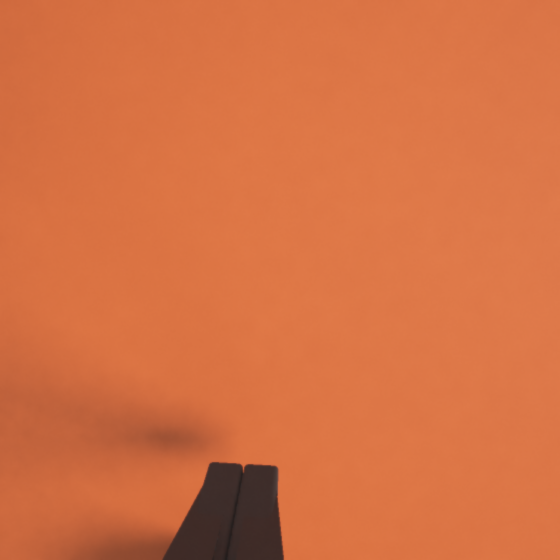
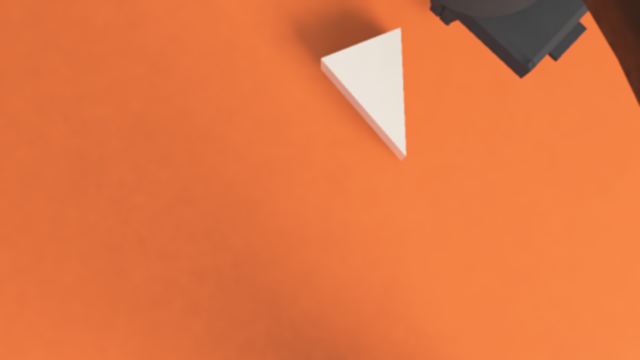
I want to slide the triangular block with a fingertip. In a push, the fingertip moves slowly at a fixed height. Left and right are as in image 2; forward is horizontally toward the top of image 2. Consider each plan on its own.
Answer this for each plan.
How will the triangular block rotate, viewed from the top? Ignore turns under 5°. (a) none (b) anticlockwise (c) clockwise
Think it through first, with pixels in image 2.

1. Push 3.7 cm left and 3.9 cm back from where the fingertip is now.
Center of mass: (374, 85)
Path: (444, 11) to (380, 78)
The line of the push goes through the center of mass.
The fingertip meets that side 44° from head-on, so it slides along it, and the force ends up right of the center of mass.
That turns it counterclockwise.
Answer: b

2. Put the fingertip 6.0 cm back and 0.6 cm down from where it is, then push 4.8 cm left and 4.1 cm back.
Center of mass: (374, 85)
Path: (443, 115) to (362, 185)
Looking along the push, its line passes 3.9 cm left of the center of mass.
Pushing on the left turns it clockwise.
Answer: c

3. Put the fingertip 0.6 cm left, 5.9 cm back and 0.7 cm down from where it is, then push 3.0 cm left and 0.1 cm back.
Center of mass: (374, 85)
Path: (432, 114) to (381, 116)
Looking along the push, its line passes 1.7 cm left of the center of mass.
Pushing on the left turns it clockwise.
Answer: c

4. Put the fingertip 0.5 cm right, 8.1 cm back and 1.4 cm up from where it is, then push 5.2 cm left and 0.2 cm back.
Center of mass: (374, 85)
Path: (456, 147) to (363, 150)
Looking along the push, its line passes 3.9 cm left of the center of mass.
Pushing on the left turns it clockwise.
Answer: c

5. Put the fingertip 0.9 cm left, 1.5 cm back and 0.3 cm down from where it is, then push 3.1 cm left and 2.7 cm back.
Center of mass: (374, 85)
Path: (427, 39) to (374, 85)
Looking along the push, its line passes 0.1 cm right of the center of mass.
The fingertip meets that side 39° from head-on, so it slides along it, and the force ends up right of the center of mass.
That turns it counterclockwise.
Answer: b

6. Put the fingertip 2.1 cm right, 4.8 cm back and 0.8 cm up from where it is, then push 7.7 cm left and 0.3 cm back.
Center of mass: (374, 85)
Path: (483, 91) to (348, 96)
Looking along the push, its line passes 0.7 cm left of the center of mass.
Pushing on the left turns it clockwise.
Answer: c
